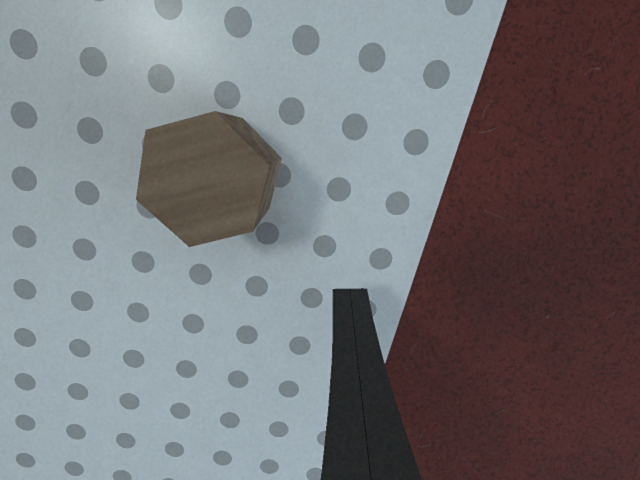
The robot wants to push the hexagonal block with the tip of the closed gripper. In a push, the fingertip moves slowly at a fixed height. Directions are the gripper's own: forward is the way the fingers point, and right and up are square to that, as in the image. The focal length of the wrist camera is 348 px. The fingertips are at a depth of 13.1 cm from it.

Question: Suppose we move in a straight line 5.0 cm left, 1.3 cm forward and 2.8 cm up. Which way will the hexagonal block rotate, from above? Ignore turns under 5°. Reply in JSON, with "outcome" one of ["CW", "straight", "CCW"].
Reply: {"outcome": "CW"}

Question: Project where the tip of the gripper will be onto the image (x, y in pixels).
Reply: (207, 220)

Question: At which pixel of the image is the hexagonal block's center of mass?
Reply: (218, 176)

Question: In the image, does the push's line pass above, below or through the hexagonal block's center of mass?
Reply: Below it
